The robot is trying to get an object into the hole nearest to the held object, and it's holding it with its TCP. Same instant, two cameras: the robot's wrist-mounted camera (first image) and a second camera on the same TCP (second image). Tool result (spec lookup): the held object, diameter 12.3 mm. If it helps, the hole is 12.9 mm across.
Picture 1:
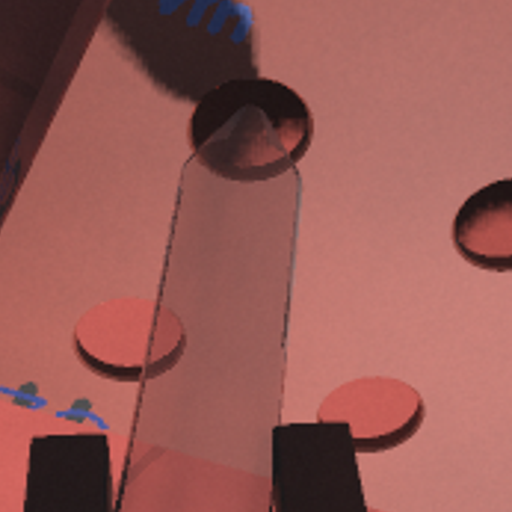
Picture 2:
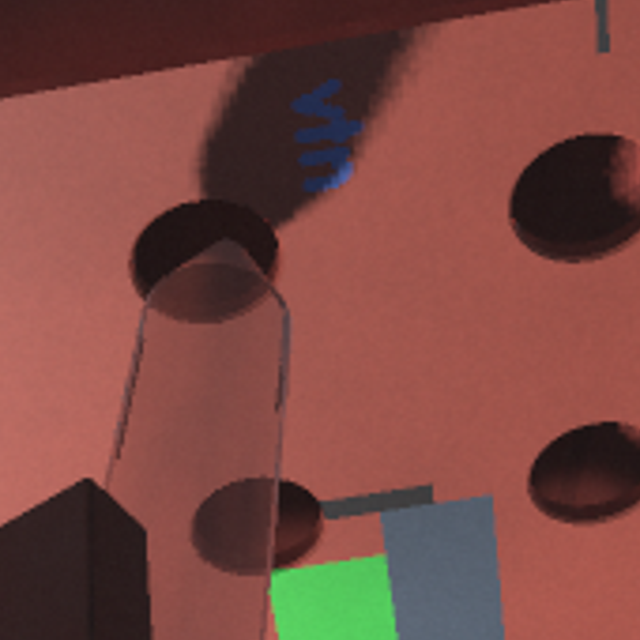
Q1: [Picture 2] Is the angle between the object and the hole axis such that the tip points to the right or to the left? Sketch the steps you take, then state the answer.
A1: Tip at (227, 254)
30 mm back along its center line: (193, 475)
If it were straight, that would be at (261, 501)
The difference has a component of 63.3 px to the left
At about 13.89 px/mm, that's 63.3 / 13.89 = 4.6 mm
Its tail end leans asin(4.6 / 30) = 9° that way, so its tip points to the right
Final answer: Right

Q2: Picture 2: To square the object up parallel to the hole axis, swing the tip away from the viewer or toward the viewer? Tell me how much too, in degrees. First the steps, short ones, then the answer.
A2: If it were straight, the object would be seen about 37° from end-on
It's seen about 32° from end-on
Its tail end leans 37 - 32 = 5° toward the viewer, so its tip points away from the viewer
Final answer: 5° toward
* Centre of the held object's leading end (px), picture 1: (251, 116)
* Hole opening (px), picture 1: (250, 130)
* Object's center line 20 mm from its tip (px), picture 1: (232, 247)
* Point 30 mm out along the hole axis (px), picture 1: (273, 319)
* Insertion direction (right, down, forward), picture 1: [-0.04, -0.58, 0.81]
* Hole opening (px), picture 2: (206, 263)
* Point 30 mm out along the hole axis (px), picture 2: (236, 509)
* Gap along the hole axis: 0.4 mm
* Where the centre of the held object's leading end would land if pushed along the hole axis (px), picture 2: (227, 251)
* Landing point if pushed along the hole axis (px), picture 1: (251, 114)
